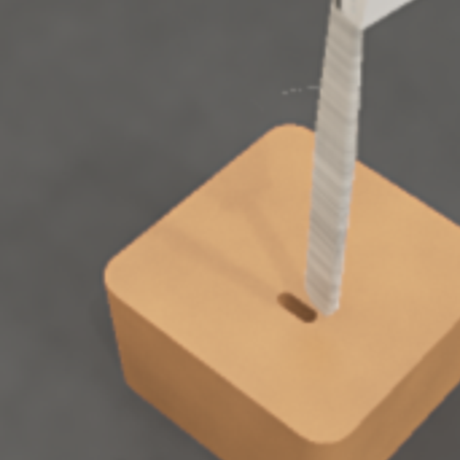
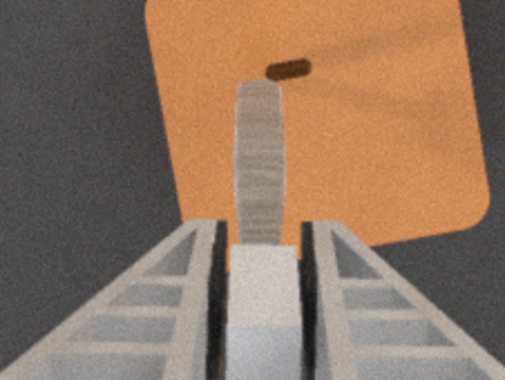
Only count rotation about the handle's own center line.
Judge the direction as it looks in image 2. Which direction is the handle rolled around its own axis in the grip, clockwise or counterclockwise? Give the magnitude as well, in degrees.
0 degrees
